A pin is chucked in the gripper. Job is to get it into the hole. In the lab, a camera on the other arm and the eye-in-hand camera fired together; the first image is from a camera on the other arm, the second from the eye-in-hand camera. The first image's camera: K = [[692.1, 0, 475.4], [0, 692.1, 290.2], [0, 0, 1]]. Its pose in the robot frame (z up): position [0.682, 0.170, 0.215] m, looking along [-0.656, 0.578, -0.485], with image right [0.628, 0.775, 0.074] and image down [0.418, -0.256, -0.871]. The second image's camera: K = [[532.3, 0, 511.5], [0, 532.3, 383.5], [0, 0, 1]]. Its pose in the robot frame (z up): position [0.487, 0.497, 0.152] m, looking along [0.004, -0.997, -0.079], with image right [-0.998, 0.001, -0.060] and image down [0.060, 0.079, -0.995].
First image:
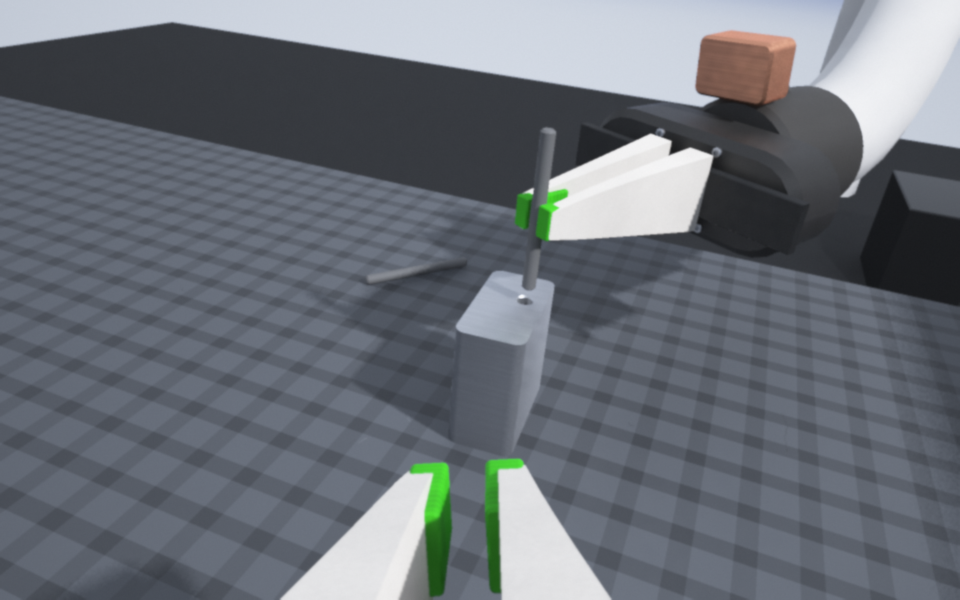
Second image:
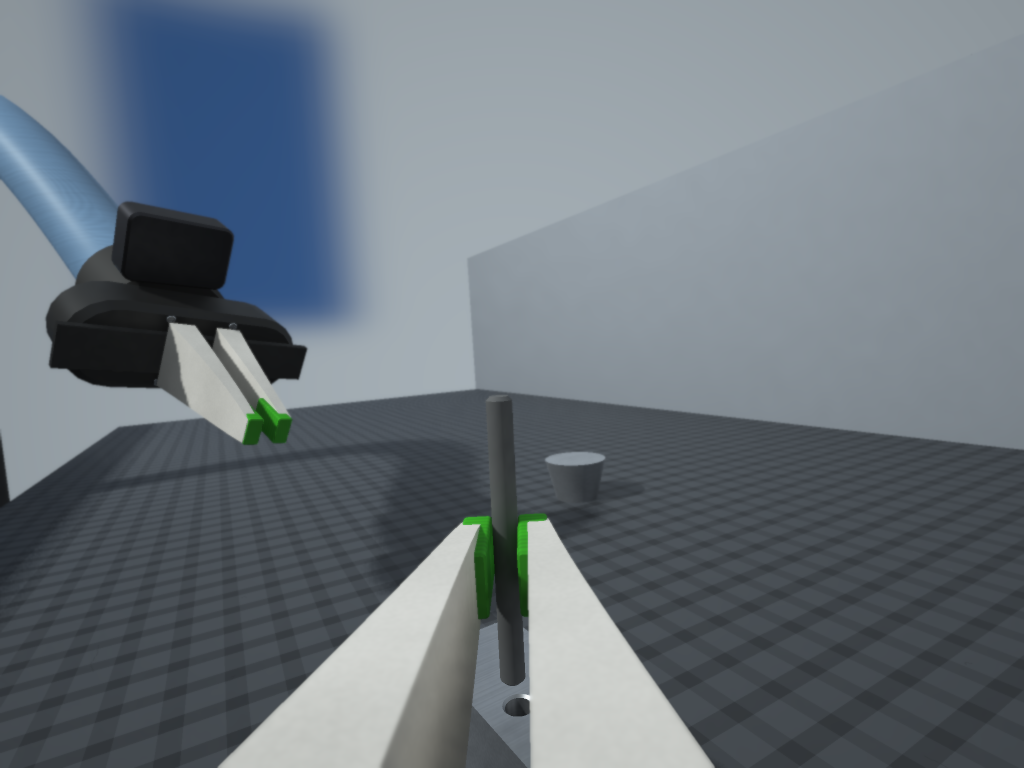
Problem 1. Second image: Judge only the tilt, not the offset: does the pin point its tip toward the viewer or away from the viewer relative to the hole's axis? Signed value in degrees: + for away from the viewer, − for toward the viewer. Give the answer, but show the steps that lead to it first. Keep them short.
If it were straight, the pin would be seen about 56° from end-on
It's seen about 56° from end-on
Its back end leans 56 - 56 = 0°
So: 0
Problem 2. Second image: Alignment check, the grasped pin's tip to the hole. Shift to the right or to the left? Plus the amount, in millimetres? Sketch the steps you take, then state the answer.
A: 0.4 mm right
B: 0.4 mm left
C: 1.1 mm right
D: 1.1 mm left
Tip at [512, 680], hole at [518, 704]
Gap along the axis ≈ 6.7 mm
Pushed straight in, it lands at [514, 705]
Its miss has a component of 4.4 px to the left
Scale that way ≈ 3.94 px/mm
Offset = 4.4 / 3.94 = 1.1 mm
So: C
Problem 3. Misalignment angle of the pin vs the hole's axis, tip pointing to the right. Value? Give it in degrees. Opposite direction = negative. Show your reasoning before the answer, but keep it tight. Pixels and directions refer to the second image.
Tip at [512, 680]
50 mm back along its center line: [503, 487]
If it were straight, that would be at [500, 486]
The difference has a component of 2.5 px to the right
At about 4.09 px/mm, that's 2.5 / 4.09 = 0.6 mm
Its back end leans asin(0.6 / 50) = 1° that way, so its tip points to the left
So: -1
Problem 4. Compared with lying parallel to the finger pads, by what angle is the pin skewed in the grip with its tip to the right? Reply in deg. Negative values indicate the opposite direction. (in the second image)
-1
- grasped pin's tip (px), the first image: [528, 288]
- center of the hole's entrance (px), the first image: [524, 300]
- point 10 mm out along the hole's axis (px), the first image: [527, 280]
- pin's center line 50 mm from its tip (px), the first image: [541, 182]
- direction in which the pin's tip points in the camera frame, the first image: [-0.08, 0.88, 0.47]
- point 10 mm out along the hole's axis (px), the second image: [516, 667]
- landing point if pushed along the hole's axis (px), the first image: [526, 301]
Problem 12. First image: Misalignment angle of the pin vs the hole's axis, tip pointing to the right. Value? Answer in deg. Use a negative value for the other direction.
0
